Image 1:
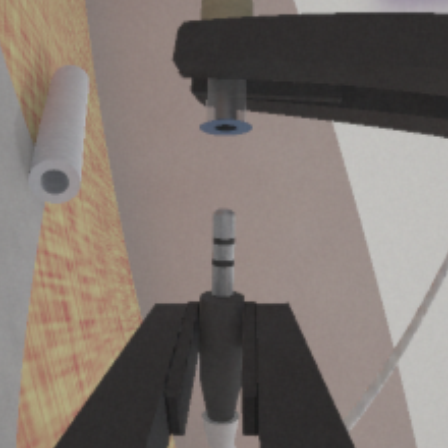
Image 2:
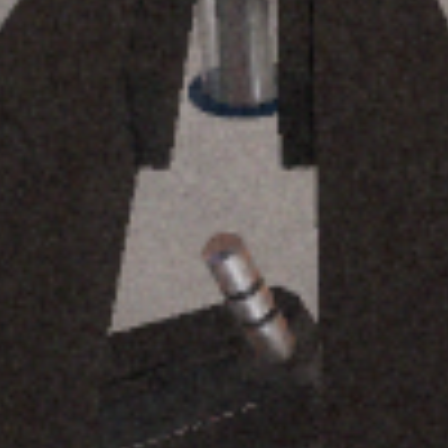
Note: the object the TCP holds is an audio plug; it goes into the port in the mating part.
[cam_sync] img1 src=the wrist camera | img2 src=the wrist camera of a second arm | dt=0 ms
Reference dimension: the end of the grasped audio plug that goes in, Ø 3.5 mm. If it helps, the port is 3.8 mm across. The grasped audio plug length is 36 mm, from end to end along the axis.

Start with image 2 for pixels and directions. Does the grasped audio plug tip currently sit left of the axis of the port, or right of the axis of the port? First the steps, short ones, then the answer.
Tip at (219, 242), port at (247, 88)
Gap along the axis ≈ 14.3 mm
Pushed straight in, it lands at (206, 91)
Its miss has a component of 40.8 px left
Scale that way ≈ 13.59 px/mm
Offset = 40.8 / 13.59 = 3.0 mm
=> Left

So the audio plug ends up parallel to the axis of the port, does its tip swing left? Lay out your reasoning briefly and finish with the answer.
Tip at (219, 242)
10 mm back along its center line: (262, 323)
If it were straight, that would be at (228, 333)
The difference has a component of 34.9 px right
At about 12.09 px/mm, that's 34.9 / 12.09 = 2.9 mm
Its back end leans asin(2.9 / 10) = 17° that way, so its tip points left
=> No

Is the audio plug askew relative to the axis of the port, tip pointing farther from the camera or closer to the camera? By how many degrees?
Closer, 3°

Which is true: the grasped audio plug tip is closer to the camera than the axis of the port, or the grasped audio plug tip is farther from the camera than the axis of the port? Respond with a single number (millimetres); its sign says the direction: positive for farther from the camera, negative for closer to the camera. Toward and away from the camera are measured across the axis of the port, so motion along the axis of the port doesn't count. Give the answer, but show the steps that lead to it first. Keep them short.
Image 2: tip at (219, 242), port at (247, 88)
Image 1: tip at (224, 210), port at (225, 127)
Let g be the gap along the axis, d the offset away from image 2's camera, and s the offset to the right in image 2
s ≈ -3.0 mm
In image 2 it looks 12.5 mm out along the axis: 0.87 g - 0.49 d - 0.01 s = 12.5
In image 1 it looks -0.2 mm across the axis (right is positive): -1.0 d + 0.08 s = -0.2
Solving: g = 14.3 mm, d = 0.0 mm
=> 0.0
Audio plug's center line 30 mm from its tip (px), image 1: (220, 384)
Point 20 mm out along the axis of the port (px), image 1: (226, 248)
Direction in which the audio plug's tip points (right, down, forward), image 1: [0.04, -0.99, -0.13]
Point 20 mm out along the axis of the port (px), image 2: (262, 293)
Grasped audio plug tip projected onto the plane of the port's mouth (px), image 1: (224, 122)

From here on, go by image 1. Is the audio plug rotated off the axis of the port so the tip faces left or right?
Right

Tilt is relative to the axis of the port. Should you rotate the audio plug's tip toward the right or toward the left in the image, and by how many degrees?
Toward the left, 2°
